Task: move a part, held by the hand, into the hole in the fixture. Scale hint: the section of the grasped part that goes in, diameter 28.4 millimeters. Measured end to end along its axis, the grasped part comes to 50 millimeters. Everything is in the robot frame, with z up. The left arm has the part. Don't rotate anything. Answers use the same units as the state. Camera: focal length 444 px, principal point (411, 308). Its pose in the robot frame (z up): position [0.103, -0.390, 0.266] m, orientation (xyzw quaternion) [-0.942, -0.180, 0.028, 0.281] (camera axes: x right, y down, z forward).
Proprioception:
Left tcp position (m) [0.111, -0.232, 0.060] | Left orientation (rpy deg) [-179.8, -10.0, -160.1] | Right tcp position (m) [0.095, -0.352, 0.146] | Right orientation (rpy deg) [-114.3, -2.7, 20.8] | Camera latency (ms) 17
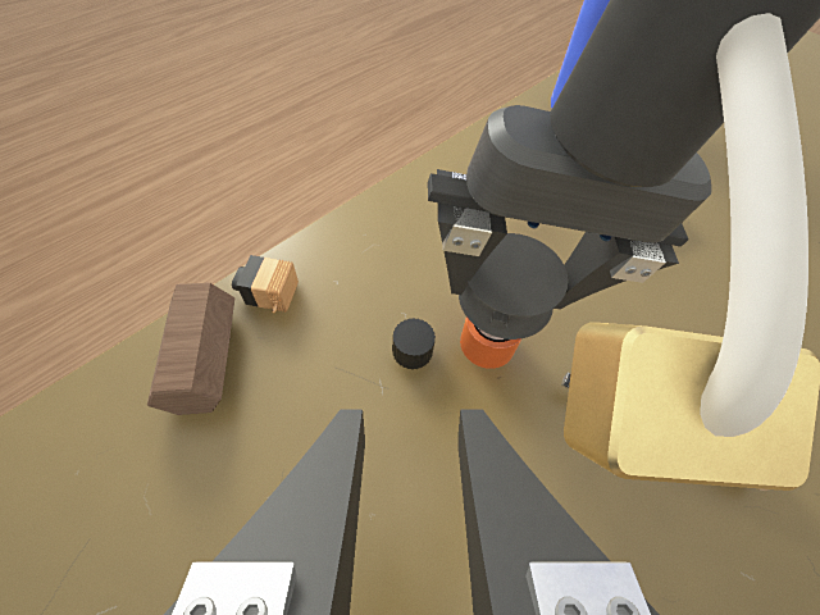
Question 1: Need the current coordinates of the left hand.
[0.111, -0.232, 0.060]

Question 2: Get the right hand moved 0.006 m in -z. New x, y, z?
[0.095, -0.352, 0.140]
